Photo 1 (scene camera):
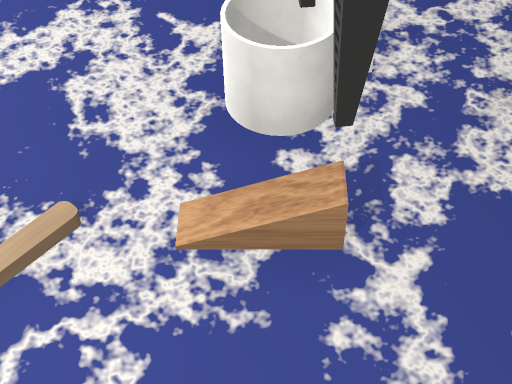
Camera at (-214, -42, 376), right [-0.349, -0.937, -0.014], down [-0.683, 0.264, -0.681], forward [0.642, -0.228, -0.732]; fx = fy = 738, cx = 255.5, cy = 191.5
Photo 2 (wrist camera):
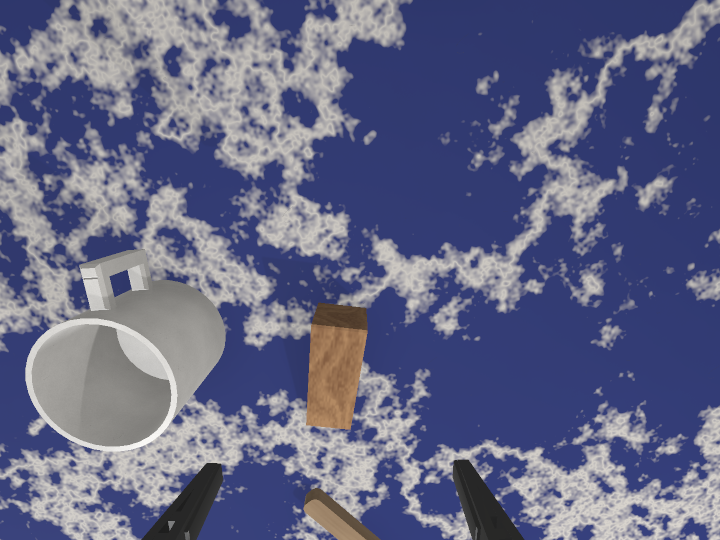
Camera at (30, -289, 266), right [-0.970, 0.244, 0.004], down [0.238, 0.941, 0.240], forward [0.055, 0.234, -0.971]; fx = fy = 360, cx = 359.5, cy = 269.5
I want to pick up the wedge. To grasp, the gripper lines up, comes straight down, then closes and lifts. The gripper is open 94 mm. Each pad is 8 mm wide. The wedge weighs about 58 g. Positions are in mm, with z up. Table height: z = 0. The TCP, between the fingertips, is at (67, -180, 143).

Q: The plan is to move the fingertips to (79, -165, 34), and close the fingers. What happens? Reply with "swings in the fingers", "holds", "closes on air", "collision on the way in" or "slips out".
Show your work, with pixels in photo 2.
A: Open fingertips: (269, 372) and (401, 371)
Their height above the table: 34 mm
Way in: clear.
Between the pads: nothing. They close 2 mm short of it.
Answer: closes on air
